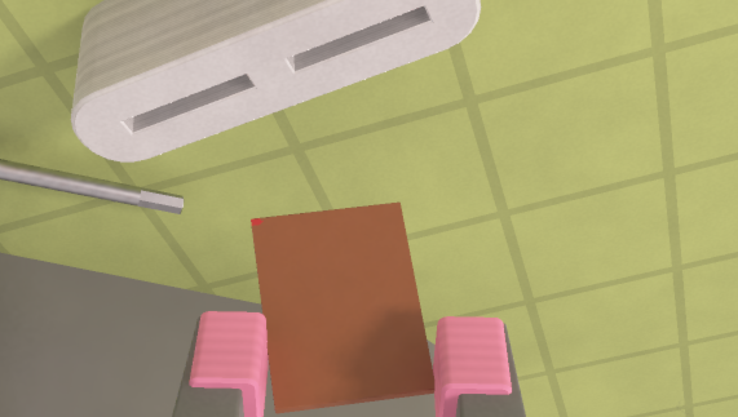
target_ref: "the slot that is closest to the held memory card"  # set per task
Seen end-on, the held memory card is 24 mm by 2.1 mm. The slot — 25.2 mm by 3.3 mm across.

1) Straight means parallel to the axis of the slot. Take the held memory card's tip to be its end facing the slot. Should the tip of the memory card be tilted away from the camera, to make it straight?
Yes
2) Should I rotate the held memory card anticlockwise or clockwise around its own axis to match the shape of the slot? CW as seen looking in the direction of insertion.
anticlockwise
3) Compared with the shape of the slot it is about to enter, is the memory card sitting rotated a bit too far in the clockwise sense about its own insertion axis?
Yes
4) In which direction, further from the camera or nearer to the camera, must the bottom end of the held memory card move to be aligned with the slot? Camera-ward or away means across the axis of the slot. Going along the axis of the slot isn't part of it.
nearer
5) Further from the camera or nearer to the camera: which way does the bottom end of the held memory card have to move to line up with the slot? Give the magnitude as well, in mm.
nearer, 8 mm
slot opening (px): (357, 40)
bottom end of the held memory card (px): (325, 212)
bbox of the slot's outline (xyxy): [286, 7, 430, 72]
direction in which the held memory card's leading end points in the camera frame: [-0.14, -0.91, 0.39]
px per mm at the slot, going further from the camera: 4.6
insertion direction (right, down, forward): [-0.06, -0.81, 0.58]
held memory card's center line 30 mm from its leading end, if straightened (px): (336, 372)
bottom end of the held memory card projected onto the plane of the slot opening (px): (316, 82)
